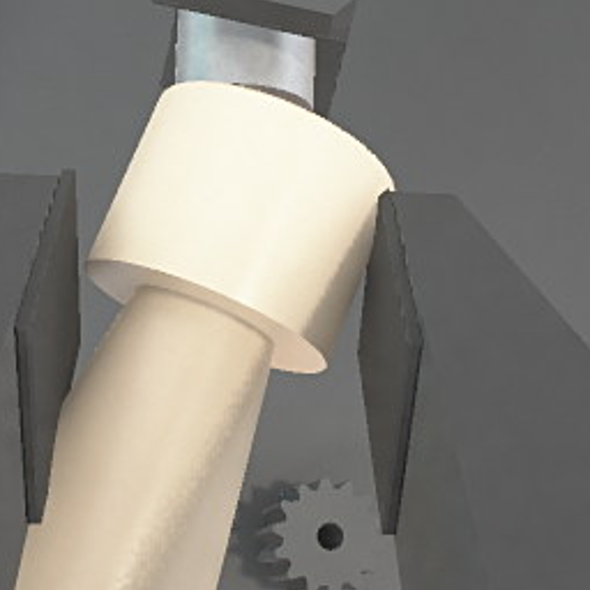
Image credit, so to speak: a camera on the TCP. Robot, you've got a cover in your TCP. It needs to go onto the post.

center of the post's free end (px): (243,110)
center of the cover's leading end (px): (277,148)
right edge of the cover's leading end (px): (394,194)
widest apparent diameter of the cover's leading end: 252 px
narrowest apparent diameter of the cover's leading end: 89 px
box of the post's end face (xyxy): [174, 83, 312, 134]
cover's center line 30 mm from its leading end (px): (143,464)
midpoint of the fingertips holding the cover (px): (223,265)
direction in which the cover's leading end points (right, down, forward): [0.37, -0.91, 0.21]
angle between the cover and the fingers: 49.5 degrees
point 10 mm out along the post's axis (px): (239,214)
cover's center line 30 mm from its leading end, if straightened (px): (266,491)
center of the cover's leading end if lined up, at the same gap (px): (241,165)
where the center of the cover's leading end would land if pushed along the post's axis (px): (279,91)
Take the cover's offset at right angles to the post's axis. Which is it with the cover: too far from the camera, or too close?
Too close to the camera, 5.0 mm.
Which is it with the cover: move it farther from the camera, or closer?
Move it farther from the camera, 5.0 mm.
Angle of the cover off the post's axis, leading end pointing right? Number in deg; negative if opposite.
20.1
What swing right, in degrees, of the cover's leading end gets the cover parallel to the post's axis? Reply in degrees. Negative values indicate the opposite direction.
-20.1
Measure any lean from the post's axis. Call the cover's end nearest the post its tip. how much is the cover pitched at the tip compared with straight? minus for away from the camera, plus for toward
-1.9°
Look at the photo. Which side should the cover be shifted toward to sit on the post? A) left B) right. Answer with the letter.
A
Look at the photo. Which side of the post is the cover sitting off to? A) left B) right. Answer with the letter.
B
